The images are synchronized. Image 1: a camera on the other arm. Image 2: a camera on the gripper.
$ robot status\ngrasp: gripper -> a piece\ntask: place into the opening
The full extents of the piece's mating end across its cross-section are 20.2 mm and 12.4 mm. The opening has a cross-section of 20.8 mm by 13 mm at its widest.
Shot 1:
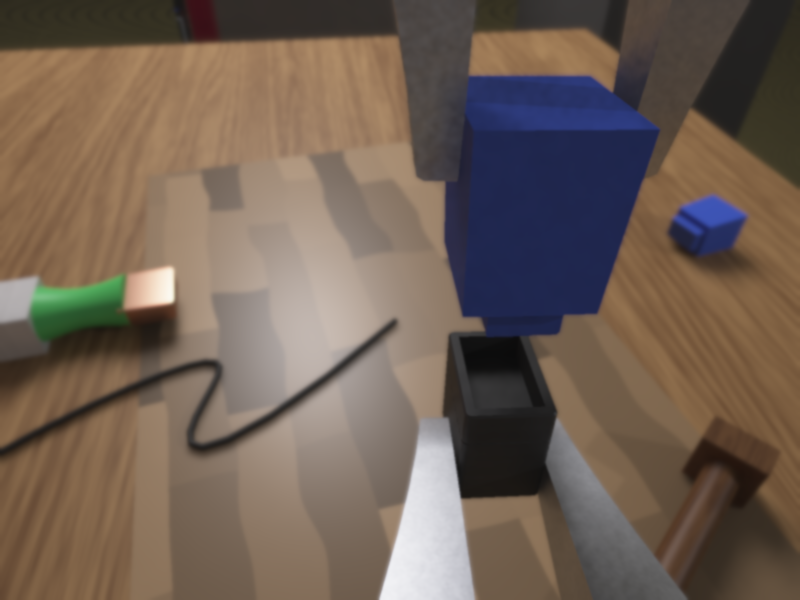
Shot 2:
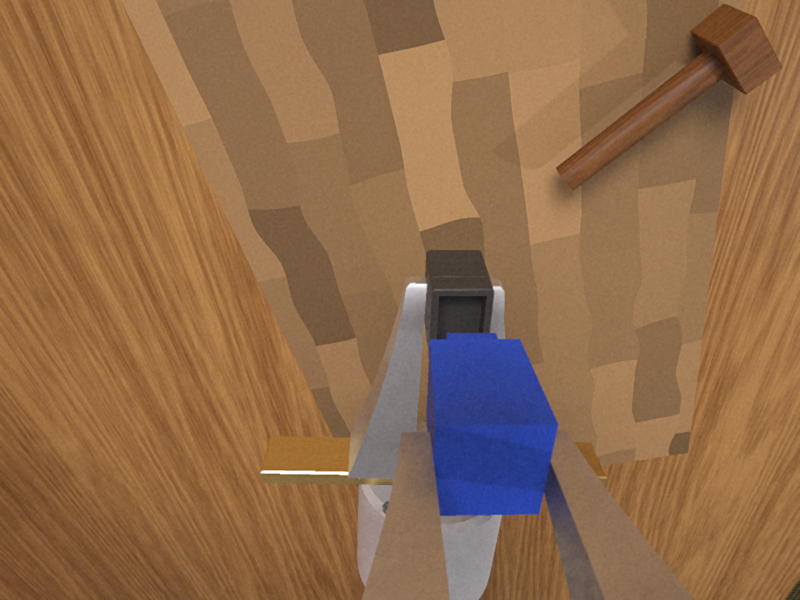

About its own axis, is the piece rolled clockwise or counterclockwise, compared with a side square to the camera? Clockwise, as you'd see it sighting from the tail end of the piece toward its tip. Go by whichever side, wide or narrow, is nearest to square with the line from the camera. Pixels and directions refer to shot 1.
counterclockwise
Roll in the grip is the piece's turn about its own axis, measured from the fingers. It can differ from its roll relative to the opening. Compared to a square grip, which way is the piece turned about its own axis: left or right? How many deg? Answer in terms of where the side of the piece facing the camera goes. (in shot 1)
0°
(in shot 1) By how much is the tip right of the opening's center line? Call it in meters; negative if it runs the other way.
0.0000
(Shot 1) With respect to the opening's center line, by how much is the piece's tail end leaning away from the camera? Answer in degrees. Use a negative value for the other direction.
0
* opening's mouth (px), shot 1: (498, 369)
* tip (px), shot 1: (509, 302)
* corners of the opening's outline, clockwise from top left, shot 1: (458, 336), (519, 334), (545, 406), (474, 408)
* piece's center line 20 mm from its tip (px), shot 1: (524, 200)
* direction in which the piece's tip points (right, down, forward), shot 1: [-0.01, 0.82, 0.58]
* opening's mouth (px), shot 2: (460, 327)
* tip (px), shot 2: (467, 363)
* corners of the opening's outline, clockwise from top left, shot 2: (439, 296), (486, 295), (480, 356), (435, 357)
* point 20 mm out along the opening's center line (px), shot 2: (469, 372)
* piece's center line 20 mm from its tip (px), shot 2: (479, 418)
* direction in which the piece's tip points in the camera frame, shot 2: [-0.03, -0.53, 0.85]
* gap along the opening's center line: 0.0161 m
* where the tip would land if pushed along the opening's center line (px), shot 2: (460, 327)
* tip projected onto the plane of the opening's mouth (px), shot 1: (499, 369)
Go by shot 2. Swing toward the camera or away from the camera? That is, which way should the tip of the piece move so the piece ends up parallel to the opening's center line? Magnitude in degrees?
0°
